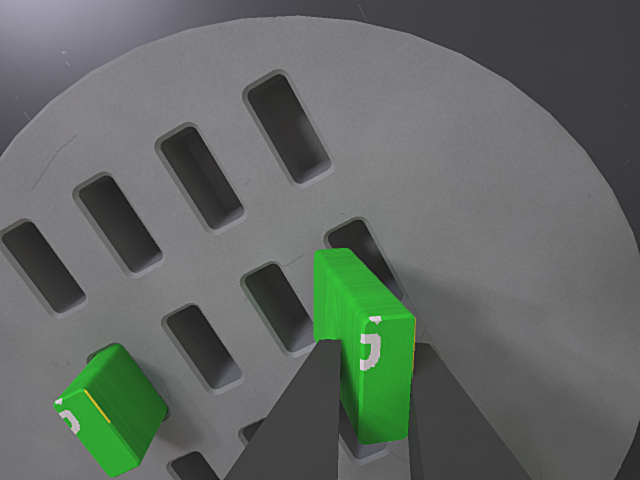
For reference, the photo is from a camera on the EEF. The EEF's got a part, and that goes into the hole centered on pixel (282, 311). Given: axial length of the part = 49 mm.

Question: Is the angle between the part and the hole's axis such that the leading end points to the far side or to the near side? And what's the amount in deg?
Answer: Far side, 3 degrees
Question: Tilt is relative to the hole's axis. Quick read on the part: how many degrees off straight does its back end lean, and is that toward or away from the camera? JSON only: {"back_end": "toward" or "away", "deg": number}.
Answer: {"back_end": "toward", "deg": 3}
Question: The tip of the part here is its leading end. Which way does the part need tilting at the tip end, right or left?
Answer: Right
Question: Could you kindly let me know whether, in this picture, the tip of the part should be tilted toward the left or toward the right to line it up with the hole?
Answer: The tip should be tilted toward the right.
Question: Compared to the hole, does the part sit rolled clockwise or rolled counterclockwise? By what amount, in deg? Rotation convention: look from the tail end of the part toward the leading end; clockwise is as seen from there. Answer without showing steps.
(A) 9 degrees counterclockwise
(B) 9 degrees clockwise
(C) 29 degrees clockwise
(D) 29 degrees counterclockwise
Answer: C
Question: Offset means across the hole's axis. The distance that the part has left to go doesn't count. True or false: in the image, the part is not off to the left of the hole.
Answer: True
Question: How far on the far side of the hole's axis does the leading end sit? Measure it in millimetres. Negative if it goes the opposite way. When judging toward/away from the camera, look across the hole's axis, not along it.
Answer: -9
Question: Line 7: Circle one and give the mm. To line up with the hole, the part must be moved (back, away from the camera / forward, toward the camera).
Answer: Back, away from the camera, 9 mm
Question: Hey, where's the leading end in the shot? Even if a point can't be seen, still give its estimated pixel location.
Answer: [331, 294]
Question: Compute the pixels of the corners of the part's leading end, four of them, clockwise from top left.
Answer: [315, 251], [349, 249], [347, 335], [315, 338]
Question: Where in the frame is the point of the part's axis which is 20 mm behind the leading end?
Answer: [349, 322]
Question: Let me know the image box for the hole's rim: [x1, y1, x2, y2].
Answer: [241, 262, 322, 356]
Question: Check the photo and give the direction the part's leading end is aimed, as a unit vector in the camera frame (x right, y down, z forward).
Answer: [-0.20, -0.23, 0.95]
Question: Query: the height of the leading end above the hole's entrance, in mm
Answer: 3 mm
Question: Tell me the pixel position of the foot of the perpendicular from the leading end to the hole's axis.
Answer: [281, 315]
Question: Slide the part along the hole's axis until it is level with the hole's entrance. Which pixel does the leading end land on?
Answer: [331, 290]
